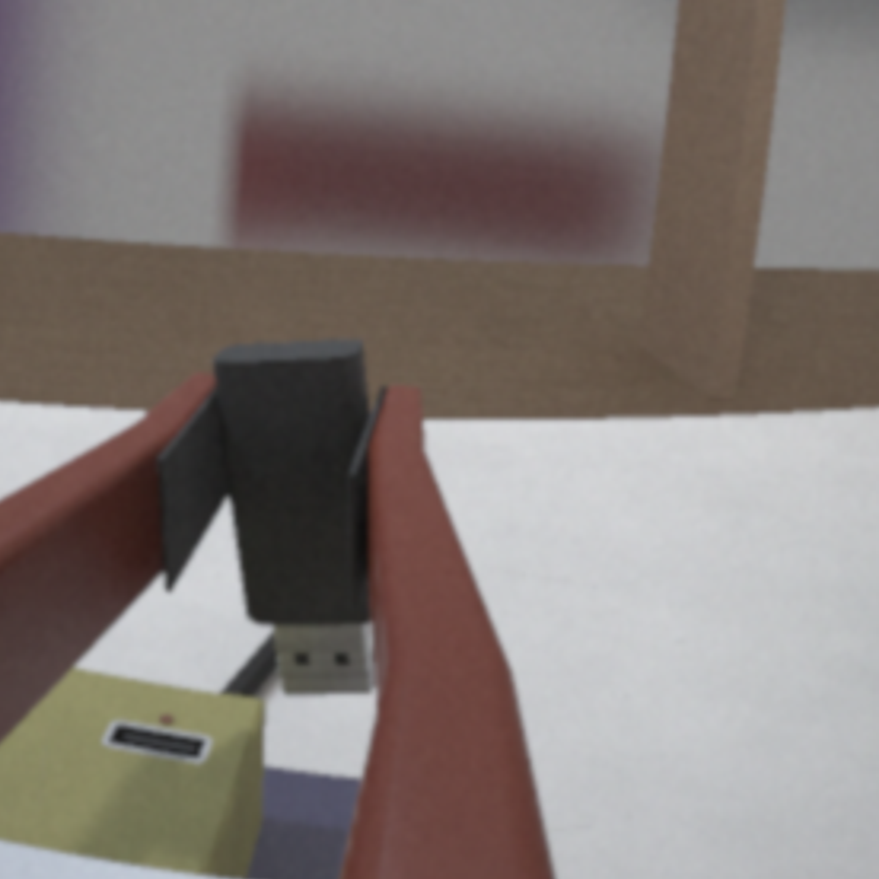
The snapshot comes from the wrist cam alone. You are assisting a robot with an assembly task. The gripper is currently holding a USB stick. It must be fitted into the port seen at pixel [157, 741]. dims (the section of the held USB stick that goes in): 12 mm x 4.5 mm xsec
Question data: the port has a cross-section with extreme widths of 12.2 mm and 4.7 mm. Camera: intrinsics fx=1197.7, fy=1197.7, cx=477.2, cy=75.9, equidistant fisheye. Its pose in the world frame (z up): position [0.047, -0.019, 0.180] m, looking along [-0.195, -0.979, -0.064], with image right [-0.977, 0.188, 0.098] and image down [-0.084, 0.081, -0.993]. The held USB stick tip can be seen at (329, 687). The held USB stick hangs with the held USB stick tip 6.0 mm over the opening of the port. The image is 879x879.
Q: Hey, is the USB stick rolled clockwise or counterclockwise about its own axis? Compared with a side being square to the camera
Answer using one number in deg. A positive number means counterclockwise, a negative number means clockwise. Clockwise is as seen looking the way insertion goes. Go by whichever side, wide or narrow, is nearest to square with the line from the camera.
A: -12

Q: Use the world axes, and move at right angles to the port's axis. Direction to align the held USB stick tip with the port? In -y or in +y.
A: +y
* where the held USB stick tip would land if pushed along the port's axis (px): (327, 723)
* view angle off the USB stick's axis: 61°

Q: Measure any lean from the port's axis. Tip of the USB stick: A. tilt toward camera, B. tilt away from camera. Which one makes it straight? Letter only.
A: B

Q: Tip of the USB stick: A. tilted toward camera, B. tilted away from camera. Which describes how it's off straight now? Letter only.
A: A
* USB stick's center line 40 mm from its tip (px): (294, 409)

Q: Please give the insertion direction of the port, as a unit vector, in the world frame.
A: [0.00, 0.00, -1.00]
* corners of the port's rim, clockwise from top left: (117, 723), (206, 739), (199, 759), (107, 742)

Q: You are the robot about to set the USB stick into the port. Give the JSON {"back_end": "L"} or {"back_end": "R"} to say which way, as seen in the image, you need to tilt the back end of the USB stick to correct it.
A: {"back_end": "R"}

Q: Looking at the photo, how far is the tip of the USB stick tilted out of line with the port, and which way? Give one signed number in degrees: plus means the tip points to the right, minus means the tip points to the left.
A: 9°
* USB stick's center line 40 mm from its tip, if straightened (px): (348, 417)

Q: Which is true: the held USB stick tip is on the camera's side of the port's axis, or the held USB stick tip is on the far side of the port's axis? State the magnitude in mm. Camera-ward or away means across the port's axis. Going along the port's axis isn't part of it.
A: far side, 7 mm

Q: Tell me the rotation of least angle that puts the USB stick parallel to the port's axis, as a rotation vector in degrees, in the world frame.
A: [-5, -9, 0]
